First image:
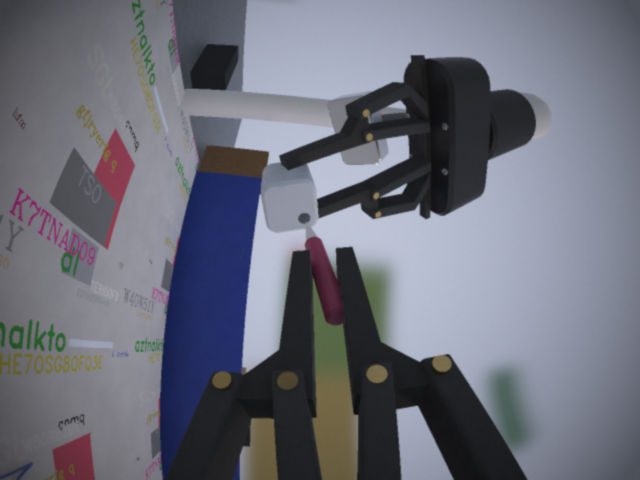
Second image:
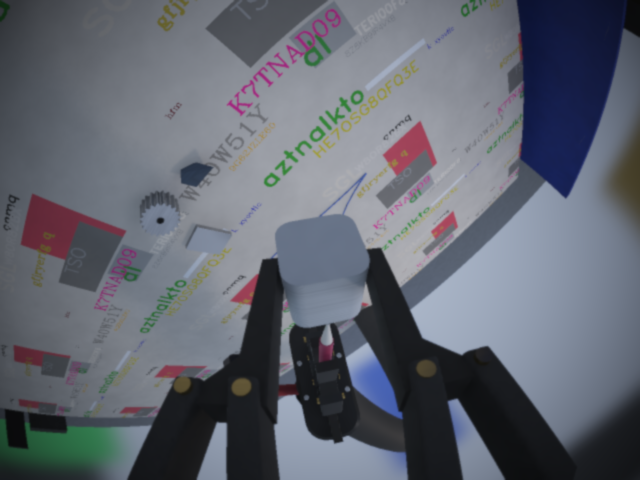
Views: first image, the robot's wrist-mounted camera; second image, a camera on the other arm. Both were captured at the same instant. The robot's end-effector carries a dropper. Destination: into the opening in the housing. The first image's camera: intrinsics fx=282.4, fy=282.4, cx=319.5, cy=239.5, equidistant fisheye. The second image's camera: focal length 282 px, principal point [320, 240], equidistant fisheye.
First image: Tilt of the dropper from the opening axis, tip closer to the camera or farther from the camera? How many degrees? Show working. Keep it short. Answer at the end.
Tip at [306, 223]
50 mm back along its center line: [329, 291]
If it were straight, that would be at [323, 297]
The difference has a component of 4.9 px closer to the camera
At about 2.1 px/mm, that's 4.9 / 2.1 = 2.3 mm
Its back end leans asin(2.3 / 50) = 3° that way, so its tip points farther from the camera
Answer: 3 deg farther

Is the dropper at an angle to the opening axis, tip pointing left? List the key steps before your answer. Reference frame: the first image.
Tip at [306, 223]
50 mm back along its center line: [329, 291]
If it were straight, that would be at [323, 297]
The difference has a component of 6.6 px right
At about 3.02 px/mm, that's 6.6 / 3.02 = 2.2 mm
Its back end leans asin(2.2 / 50) = 3° that way, so its tip points left
Answer: Yes

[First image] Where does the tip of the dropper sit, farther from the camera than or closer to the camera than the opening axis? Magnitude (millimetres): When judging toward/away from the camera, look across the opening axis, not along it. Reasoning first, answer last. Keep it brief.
The first image: tip at [306, 223], opening at [304, 218]
The second image: tip at [327, 323], opening at [341, 305]
Let g be the gap along the axis, d the offset away from the first image's camera, and s the offset to the right in the first image
s ≈ 0.6 mm
In the first image it looks 2.4 mm out along the axis: 0.49 g + 0.87 d = 2.4
In the second image it looks 9.2 mm out along the axis: 0.47 g - 0.19 d + 0.86 s = 9.2
Solving: g = 16.0 mm, d = -6.2 mm
Answer: 6.2 mm closer
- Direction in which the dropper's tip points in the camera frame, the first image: [-0.19, -0.50, 0.85]
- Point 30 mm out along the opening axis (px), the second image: [339, 332]
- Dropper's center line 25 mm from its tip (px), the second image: [326, 344]
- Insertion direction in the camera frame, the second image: [-0.03, -0.66, -0.75]
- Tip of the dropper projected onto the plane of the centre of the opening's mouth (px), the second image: [327, 308]
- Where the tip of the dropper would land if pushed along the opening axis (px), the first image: [303, 208]
